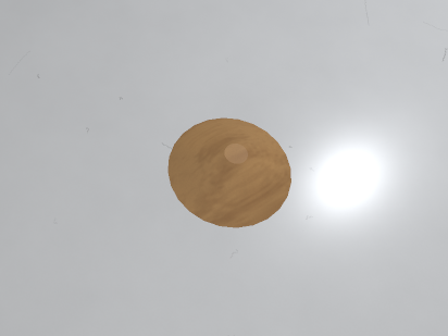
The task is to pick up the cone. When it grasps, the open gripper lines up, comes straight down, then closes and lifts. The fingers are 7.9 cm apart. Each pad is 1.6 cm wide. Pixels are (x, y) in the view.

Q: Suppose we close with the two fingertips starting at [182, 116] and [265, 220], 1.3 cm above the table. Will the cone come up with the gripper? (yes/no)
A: no
